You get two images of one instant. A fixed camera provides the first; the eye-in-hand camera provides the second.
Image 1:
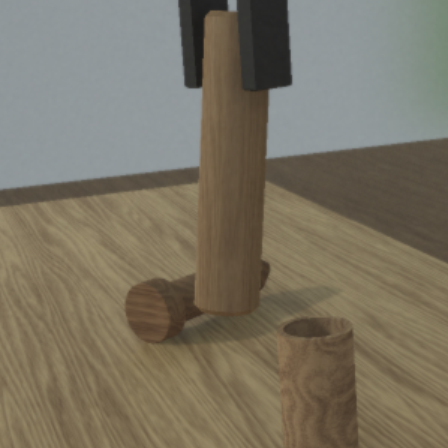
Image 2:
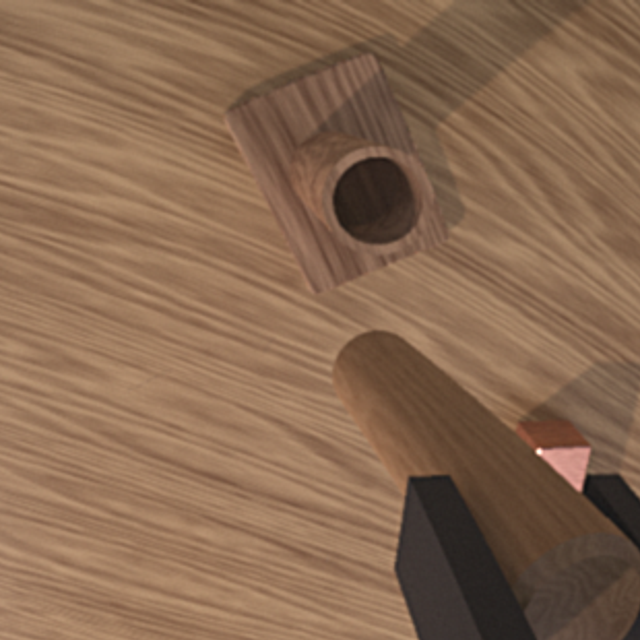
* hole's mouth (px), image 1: [314, 327]
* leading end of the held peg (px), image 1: [226, 309]
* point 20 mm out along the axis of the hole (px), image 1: [311, 276]
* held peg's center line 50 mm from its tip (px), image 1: [232, 169]
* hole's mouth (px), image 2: [378, 201]
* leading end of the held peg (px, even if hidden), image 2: [374, 371]
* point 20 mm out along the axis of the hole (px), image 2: [399, 215]
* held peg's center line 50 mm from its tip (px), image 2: [443, 448]
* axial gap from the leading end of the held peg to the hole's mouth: 17.7 mm
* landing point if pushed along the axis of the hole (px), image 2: [360, 346]
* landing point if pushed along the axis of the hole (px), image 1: [230, 356]

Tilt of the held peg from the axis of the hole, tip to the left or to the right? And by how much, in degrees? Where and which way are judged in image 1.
left, 6°

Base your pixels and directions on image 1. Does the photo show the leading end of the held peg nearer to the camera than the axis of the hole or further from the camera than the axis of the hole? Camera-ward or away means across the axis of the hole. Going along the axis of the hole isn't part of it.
nearer

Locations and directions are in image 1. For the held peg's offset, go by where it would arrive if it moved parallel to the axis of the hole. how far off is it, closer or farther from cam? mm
closer, 26.5 mm

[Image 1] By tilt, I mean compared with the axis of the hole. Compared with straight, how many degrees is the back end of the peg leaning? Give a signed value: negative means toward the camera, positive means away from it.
+3°

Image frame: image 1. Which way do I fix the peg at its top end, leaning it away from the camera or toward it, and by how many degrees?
Toward the camera, 3°

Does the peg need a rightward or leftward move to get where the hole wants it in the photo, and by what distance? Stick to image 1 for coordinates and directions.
Rightward, 31.7 mm

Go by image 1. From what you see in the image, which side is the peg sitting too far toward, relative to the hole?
The left

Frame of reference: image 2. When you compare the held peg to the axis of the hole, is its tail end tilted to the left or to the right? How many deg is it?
right, 2°

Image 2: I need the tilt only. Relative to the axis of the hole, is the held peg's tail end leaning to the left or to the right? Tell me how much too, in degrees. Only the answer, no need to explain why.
right, 2°
